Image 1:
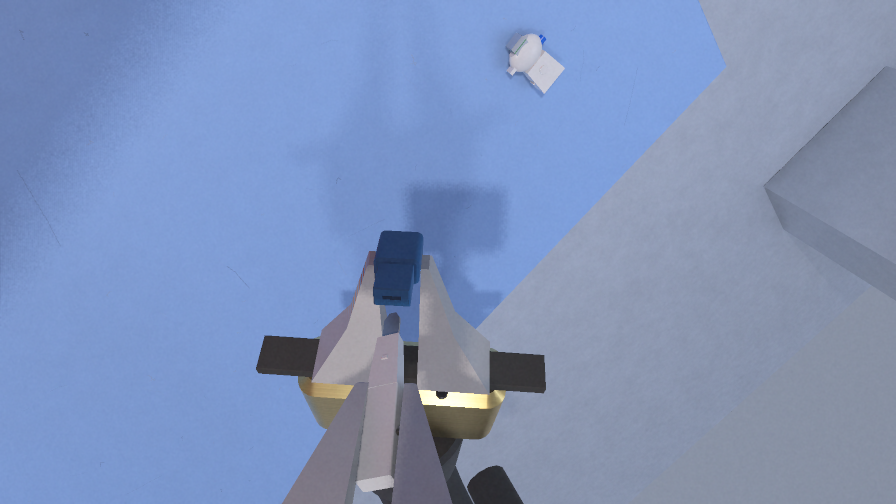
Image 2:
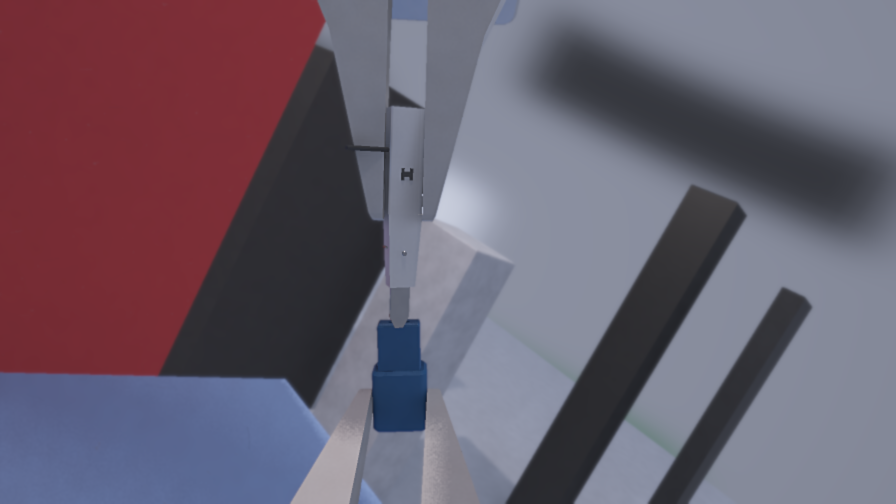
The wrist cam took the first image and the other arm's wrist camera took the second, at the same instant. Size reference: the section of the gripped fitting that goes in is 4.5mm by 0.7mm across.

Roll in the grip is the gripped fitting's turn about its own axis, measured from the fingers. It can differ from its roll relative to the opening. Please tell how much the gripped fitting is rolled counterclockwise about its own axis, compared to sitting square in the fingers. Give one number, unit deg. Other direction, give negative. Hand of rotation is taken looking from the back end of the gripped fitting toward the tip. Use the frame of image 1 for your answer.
19

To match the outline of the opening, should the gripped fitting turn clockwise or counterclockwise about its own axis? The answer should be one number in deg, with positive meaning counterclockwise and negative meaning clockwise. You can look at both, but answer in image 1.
-19

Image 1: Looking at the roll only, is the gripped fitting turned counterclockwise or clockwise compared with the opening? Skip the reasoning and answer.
Counterclockwise

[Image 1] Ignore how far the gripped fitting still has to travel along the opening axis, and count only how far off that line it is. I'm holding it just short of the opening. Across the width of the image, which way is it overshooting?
To the right.

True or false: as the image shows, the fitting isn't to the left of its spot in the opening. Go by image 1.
True

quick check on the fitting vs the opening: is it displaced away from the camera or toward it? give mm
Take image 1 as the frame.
away from the camera, 5 mm

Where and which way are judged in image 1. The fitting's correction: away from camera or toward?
Toward the camera.

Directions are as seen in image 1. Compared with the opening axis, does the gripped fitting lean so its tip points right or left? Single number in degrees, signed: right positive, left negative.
-3

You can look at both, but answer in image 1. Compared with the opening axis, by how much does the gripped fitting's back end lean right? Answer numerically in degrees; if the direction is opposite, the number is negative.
3
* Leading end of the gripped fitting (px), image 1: [393, 313]
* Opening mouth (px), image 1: [391, 298]
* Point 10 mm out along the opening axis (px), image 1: [386, 324]
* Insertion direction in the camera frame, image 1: [0.04, -0.58, 0.81]
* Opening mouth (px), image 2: [398, 322]
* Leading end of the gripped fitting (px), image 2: [398, 327]
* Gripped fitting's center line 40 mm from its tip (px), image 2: [404, 150]
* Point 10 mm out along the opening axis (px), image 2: [397, 280]
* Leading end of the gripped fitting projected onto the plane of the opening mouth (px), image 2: [398, 328]
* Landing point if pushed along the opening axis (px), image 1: [393, 312]
